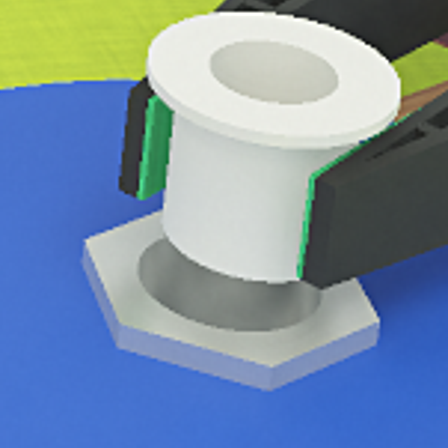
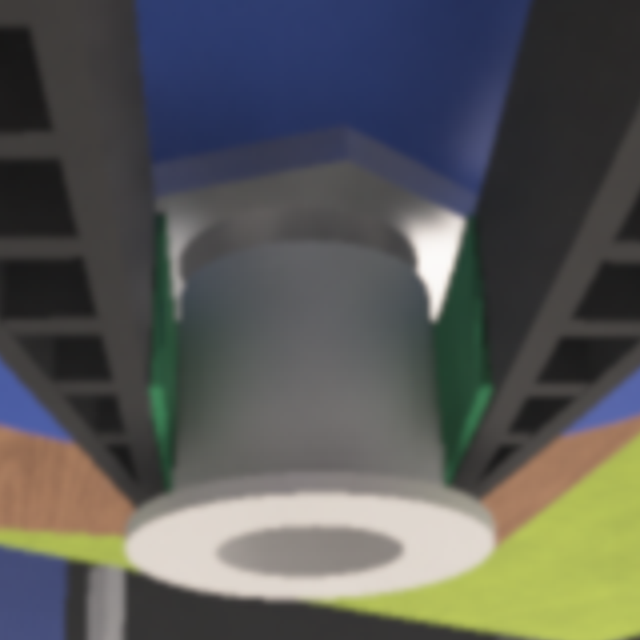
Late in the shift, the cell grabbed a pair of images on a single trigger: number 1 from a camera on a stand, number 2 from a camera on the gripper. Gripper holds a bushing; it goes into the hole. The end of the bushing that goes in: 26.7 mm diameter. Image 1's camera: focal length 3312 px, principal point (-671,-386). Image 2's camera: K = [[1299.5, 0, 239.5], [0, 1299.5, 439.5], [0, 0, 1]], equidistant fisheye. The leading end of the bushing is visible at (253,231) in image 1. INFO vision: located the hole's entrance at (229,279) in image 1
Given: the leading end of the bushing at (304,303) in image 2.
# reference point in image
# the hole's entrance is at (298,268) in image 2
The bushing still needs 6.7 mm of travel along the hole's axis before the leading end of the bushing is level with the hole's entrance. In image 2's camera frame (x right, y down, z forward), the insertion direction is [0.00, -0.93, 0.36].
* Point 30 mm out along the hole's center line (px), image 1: (250,104)
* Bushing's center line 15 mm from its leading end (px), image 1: (264,144)
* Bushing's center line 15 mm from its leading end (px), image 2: (307,436)
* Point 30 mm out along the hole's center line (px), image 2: (303,528)
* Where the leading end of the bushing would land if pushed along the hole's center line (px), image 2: (303,248)
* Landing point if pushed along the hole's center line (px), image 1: (248,269)

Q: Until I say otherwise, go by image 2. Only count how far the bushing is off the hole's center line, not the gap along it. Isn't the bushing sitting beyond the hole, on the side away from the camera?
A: No

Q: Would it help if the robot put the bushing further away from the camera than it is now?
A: Yes

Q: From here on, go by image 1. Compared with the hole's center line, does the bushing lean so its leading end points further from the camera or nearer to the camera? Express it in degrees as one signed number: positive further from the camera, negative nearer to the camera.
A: 0.0
